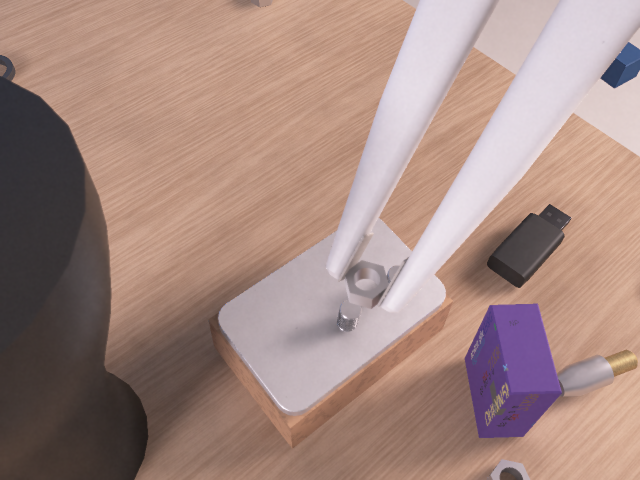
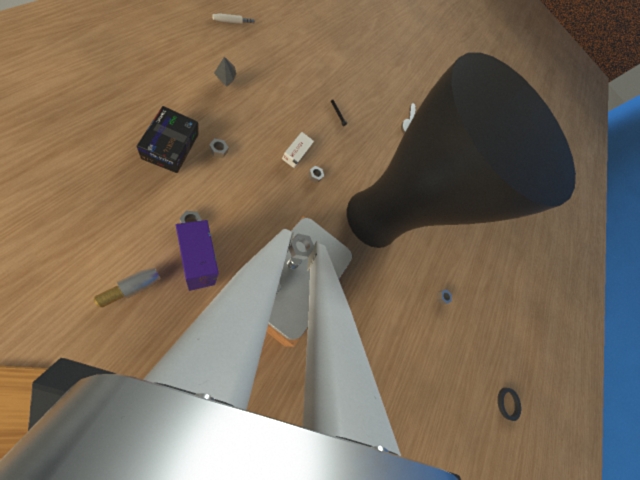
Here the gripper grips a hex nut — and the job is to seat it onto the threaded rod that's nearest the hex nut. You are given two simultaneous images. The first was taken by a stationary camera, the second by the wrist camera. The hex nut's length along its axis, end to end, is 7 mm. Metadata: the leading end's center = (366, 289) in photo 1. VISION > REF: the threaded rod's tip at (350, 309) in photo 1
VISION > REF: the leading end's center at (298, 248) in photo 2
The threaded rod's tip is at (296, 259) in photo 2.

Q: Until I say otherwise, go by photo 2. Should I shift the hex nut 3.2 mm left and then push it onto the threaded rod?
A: Not yet. That move goes the wrong way. Swing the hex nut's rear end 6° left and 2° up in the image, pivoting on its leading end. Move the hex nut 3.2 mm right. Then guide it straight on.

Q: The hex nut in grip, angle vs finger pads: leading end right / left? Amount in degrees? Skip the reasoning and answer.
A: left, 7°
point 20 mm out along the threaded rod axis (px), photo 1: (357, 284)
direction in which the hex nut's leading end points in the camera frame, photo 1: [0.03, 0.57, 0.82]
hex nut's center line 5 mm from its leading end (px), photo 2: (301, 246)
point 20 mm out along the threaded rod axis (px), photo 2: (304, 249)
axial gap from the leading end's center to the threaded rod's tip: 18.8 mm
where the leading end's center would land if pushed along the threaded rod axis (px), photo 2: (291, 257)
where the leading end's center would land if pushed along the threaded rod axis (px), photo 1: (359, 312)

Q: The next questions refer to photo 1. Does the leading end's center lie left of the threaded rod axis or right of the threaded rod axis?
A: right

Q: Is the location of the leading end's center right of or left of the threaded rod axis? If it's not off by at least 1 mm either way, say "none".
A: right
